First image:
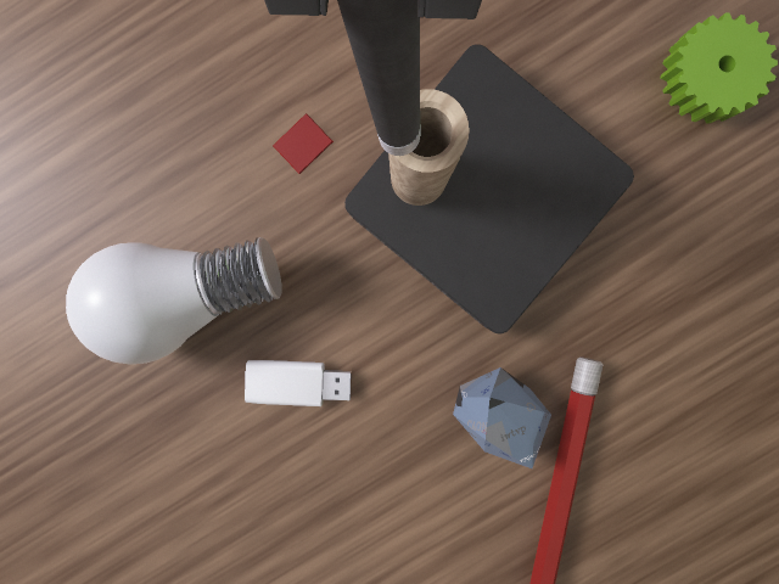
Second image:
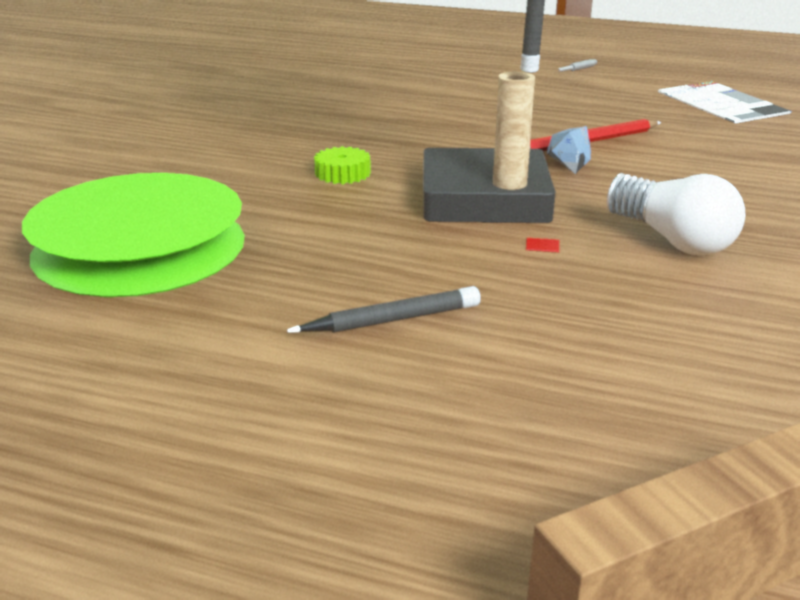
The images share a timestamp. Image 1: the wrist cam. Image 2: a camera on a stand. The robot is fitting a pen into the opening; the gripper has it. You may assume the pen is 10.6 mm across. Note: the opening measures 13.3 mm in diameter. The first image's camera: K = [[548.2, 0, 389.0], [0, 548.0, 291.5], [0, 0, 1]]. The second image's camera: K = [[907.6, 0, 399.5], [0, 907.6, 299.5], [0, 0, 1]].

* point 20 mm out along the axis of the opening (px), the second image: [519, 43]

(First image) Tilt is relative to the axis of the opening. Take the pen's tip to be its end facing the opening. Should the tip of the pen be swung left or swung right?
It should be swung left.

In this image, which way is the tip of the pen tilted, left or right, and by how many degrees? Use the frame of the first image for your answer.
Right, 2 degrees
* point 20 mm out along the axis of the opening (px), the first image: [432, 107]
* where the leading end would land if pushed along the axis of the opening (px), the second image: [528, 78]
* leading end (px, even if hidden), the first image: [399, 136]
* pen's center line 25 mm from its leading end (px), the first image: [395, 105]
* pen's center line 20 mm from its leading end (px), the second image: [532, 37]
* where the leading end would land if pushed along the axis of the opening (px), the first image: [399, 140]
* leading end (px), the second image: [529, 70]
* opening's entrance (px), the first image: [427, 130]

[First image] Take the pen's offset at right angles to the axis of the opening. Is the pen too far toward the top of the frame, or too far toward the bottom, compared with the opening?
Too far toward the bottom

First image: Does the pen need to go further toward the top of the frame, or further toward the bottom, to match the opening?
Further toward the top

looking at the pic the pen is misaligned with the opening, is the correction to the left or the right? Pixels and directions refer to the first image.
to the right
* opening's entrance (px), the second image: [516, 76]
